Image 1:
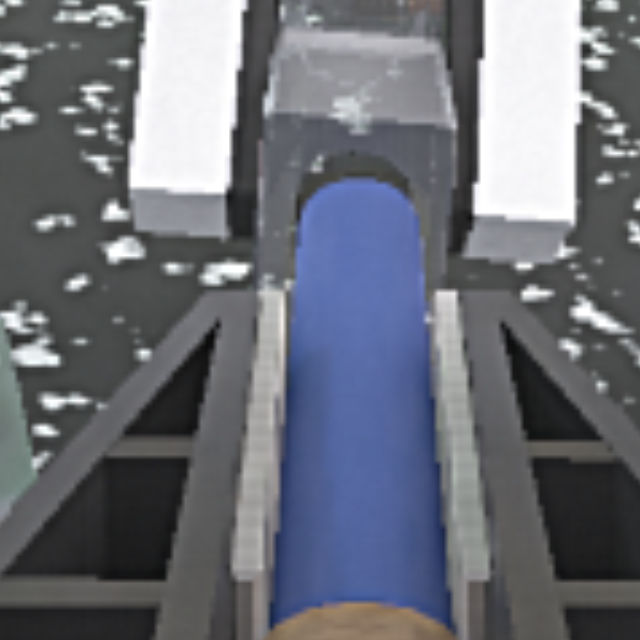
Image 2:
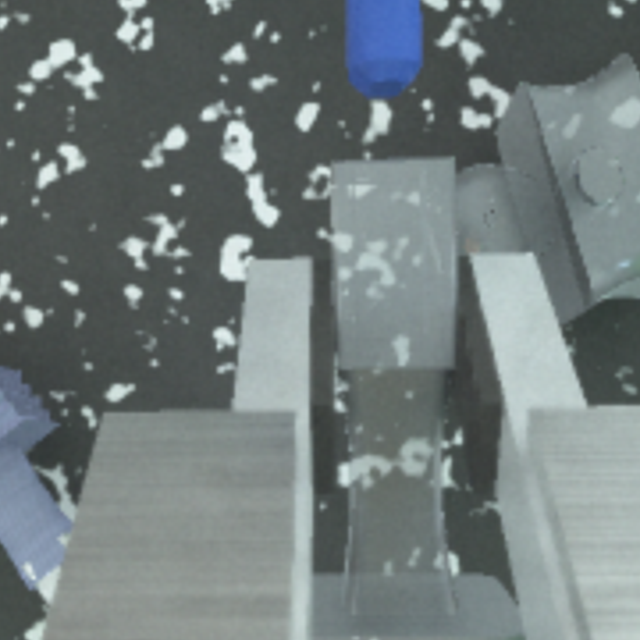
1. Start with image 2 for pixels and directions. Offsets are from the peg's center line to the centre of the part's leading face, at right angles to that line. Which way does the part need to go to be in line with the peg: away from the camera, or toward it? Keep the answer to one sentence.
It needs to go toward the camera.
